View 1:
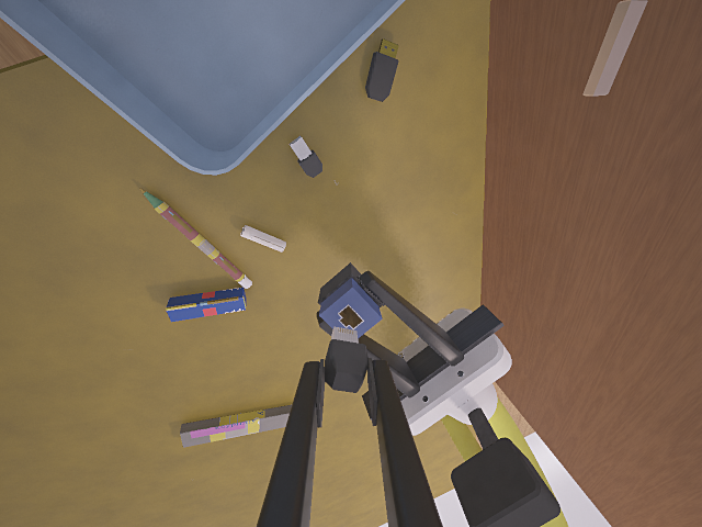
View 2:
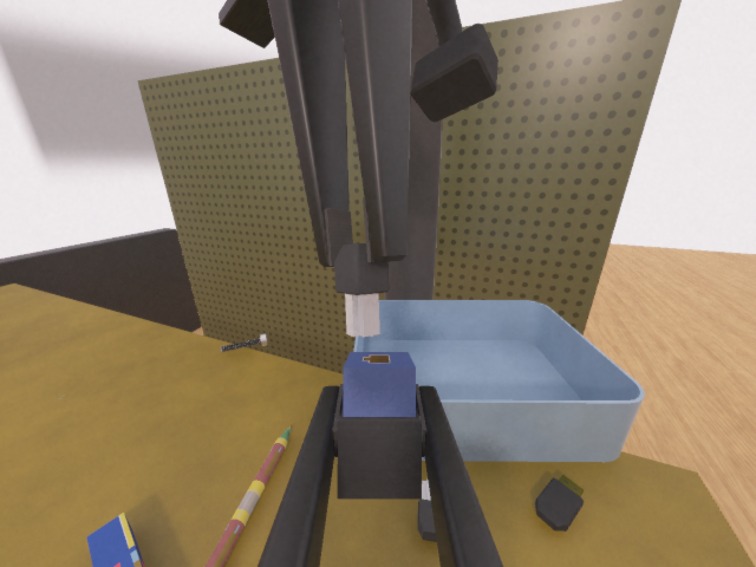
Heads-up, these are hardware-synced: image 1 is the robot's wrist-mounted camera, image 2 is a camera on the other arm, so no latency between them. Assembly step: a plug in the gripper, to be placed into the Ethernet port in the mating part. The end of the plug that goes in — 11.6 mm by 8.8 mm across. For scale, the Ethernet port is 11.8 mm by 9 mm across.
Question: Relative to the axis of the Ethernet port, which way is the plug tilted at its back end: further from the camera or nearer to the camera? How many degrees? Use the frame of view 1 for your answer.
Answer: Further, 5°
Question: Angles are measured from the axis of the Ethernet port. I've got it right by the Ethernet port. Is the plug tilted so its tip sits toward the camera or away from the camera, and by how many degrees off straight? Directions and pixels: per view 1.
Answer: Tip toward the camera, 5°
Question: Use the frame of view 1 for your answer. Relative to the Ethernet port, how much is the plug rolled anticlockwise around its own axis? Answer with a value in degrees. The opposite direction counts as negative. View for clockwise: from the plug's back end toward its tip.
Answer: 35
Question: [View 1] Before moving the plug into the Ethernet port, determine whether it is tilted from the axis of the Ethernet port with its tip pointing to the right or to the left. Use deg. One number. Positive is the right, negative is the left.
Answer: -2
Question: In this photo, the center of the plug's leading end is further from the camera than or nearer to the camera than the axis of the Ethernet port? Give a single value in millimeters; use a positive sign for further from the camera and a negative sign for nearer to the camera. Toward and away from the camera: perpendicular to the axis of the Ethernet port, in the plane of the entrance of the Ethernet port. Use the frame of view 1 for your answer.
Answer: 4.2
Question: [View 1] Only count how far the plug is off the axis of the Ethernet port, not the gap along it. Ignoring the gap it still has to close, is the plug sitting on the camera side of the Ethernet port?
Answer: No
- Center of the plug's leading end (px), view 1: (343, 333)
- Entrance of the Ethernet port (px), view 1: (350, 317)
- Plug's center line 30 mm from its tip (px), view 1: (347, 378)
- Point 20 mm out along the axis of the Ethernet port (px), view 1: (352, 337)
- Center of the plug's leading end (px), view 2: (363, 333)
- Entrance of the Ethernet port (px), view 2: (379, 358)
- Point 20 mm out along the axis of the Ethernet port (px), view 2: (379, 304)
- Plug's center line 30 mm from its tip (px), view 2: (360, 250)
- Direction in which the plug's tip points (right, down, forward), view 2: [0.03, 1.00, 0.06]
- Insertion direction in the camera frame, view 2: [0.00, 1.00, -0.03]
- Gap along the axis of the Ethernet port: 9.4 mm
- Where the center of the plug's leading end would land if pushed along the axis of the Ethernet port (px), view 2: (363, 359)
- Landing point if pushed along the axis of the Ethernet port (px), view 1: (343, 324)
